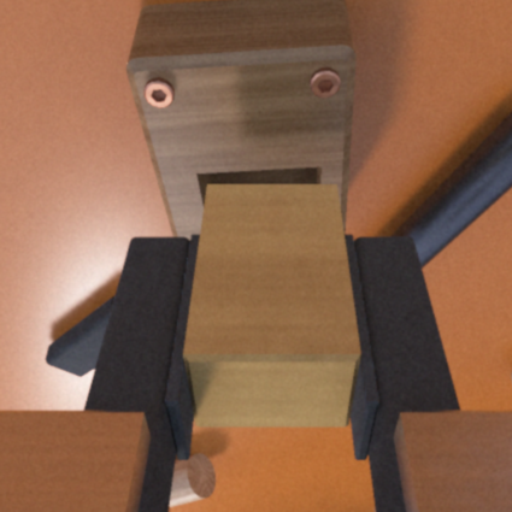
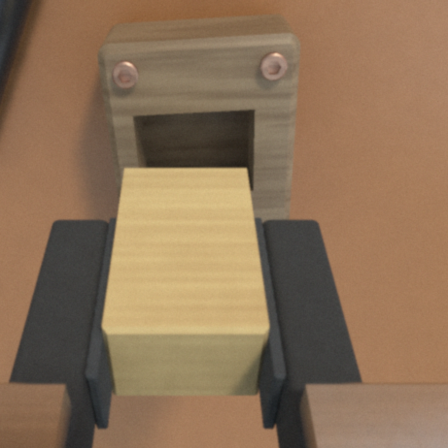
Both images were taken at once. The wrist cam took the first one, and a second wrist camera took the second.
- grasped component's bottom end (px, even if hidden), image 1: (272, 220)
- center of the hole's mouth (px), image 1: (262, 204)
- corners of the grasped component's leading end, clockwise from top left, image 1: (211, 185), (332, 185), (326, 251), (217, 251)
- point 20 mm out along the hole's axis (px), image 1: (262, 275)
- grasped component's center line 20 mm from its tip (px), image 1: (272, 290)
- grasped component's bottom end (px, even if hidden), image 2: (185, 201)
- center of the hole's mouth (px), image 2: (195, 155)
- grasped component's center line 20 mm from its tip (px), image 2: (185, 267)
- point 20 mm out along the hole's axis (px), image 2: (195, 198)
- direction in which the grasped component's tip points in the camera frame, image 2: [0.00, -0.71, 0.71]
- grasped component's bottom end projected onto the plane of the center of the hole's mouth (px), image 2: (186, 179)
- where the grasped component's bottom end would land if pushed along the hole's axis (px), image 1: (271, 183)

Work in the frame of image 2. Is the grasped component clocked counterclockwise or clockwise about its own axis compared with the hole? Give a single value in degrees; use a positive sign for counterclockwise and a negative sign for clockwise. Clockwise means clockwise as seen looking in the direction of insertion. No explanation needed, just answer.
-3

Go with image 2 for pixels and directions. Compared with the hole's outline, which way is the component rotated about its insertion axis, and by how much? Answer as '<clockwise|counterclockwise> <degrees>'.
clockwise 3

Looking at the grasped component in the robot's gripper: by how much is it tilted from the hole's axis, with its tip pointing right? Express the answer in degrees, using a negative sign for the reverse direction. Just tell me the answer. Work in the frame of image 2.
-1

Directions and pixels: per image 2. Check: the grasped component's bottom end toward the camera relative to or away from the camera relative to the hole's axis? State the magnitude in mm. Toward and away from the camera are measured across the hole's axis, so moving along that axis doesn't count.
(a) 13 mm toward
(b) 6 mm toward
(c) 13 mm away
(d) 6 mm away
d

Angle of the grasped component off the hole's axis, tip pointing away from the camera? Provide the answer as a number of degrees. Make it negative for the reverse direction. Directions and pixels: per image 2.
-8

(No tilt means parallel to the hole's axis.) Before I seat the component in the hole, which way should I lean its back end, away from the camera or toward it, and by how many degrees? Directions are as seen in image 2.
Toward the camera, by 8 degrees.

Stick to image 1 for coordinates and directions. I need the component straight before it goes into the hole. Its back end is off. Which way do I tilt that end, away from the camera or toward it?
Away from the camera.
